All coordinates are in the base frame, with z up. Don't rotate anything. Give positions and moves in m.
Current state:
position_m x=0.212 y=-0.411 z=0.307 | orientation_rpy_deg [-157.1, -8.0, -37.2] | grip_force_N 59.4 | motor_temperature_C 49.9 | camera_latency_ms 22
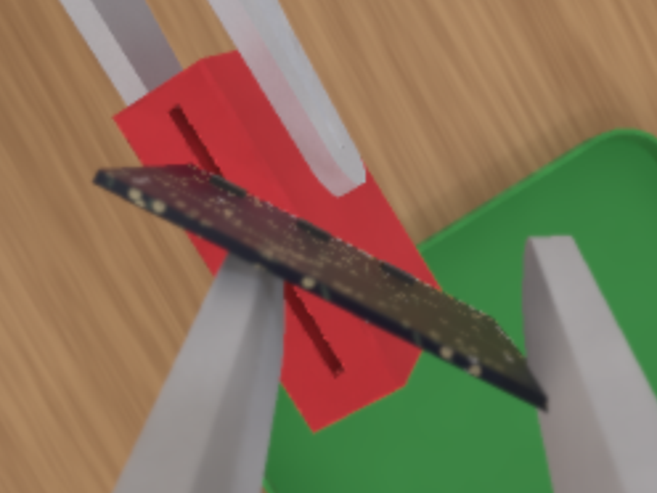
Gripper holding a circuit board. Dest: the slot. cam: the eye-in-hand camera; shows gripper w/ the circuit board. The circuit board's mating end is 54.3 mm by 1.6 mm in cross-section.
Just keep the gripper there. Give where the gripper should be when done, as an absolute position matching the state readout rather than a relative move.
x=0.212 y=-0.411 z=0.307
